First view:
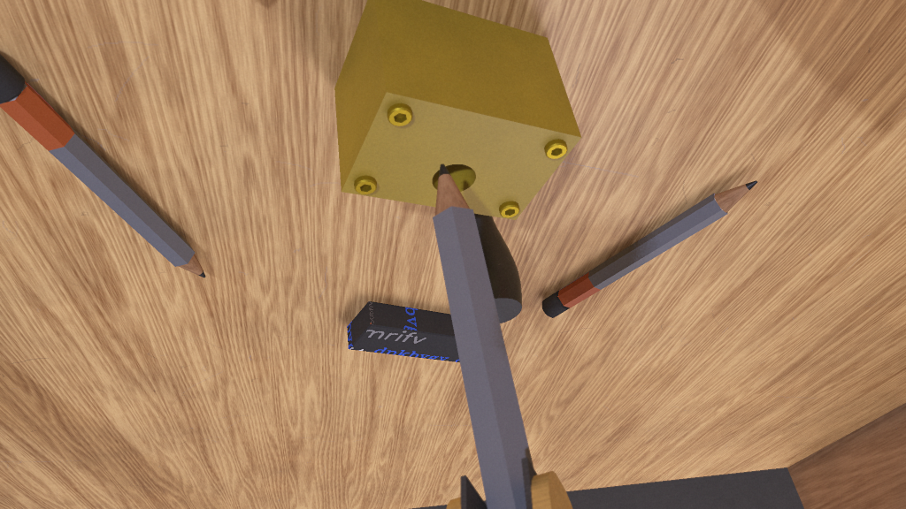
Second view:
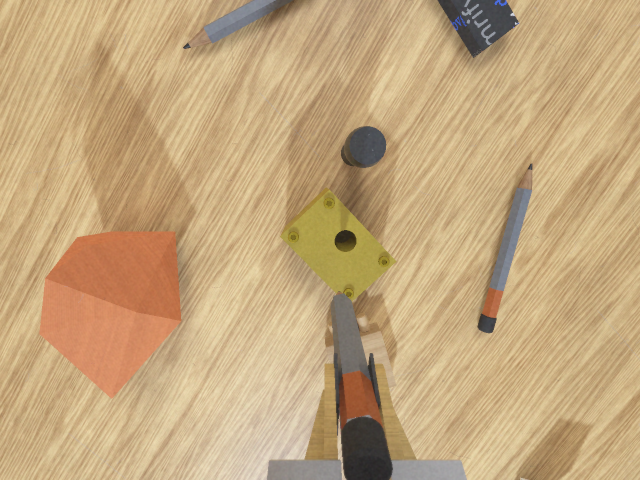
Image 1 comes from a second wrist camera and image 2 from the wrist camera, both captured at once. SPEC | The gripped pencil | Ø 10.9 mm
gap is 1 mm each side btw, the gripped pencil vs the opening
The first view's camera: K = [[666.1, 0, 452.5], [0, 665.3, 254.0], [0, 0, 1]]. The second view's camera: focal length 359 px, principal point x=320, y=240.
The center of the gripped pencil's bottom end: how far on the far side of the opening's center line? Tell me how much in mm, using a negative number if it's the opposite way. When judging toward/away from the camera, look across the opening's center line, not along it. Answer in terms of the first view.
-26
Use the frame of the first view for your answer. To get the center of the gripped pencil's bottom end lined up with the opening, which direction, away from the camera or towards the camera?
away
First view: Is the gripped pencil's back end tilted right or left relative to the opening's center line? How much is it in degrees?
right, 1°
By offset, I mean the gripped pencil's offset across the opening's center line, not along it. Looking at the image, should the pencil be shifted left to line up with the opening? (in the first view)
No
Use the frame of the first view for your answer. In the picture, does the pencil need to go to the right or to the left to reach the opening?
It needs to go to the right.
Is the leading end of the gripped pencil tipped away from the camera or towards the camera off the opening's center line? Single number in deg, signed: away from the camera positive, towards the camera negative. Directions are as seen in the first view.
+1
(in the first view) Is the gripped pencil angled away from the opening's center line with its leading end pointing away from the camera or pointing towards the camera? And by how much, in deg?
away, 1°
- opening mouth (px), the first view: x=454, y=179
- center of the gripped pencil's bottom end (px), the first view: x=442, y=165
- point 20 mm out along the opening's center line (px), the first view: x=464, y=234
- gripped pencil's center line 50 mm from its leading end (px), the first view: x=480, y=344
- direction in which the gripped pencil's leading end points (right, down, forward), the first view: [-0.16, -0.81, 0.56]
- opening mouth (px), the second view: x=345, y=241
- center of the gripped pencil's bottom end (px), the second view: x=339, y=291
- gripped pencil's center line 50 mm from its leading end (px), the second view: x=345, y=331
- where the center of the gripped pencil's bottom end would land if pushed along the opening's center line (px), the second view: x=337, y=283
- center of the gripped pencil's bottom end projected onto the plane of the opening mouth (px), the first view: x=433, y=117
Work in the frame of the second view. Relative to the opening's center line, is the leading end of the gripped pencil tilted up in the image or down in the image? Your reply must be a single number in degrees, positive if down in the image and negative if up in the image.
0
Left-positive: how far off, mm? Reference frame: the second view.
5 mm
